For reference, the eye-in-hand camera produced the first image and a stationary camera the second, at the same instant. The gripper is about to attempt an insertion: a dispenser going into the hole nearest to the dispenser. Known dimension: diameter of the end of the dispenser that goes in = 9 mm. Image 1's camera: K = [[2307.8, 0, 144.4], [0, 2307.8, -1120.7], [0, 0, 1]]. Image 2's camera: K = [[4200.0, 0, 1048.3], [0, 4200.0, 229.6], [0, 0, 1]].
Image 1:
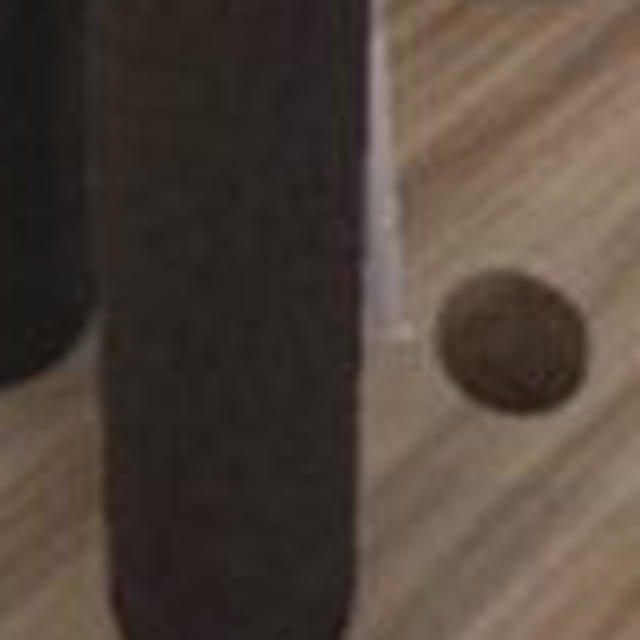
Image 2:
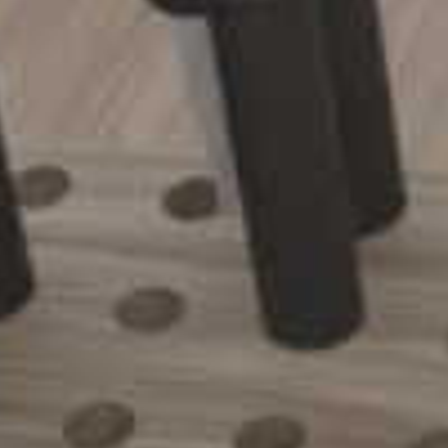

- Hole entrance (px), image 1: (512, 340)
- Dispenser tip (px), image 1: (390, 333)
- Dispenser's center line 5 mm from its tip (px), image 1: (379, 270)
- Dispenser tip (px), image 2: (229, 216)
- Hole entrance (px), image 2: (197, 199)
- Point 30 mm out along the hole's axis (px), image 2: (164, 29)
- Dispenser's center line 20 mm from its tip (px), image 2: (215, 119)
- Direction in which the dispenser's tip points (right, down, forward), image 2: [-0.05, 0.64, 0.76]
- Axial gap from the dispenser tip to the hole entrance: 1.3 mm
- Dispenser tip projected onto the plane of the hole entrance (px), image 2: (231, 223)
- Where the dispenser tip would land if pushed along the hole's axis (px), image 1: (389, 348)

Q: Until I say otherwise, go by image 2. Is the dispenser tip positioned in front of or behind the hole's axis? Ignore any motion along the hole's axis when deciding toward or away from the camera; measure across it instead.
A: In front

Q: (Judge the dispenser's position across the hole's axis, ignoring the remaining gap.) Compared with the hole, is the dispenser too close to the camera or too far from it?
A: Too close

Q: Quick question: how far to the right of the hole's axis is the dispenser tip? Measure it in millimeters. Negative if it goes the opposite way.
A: 3.9

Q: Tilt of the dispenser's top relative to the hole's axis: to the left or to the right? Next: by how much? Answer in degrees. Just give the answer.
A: Right, 1.2 degrees

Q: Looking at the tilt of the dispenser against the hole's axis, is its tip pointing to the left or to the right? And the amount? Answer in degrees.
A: Left, 1.2 degrees

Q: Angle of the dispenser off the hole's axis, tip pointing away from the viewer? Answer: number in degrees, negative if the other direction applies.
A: 9.4

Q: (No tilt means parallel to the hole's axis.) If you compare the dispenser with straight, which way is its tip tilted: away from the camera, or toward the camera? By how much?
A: Away from the camera, 9.4 degrees
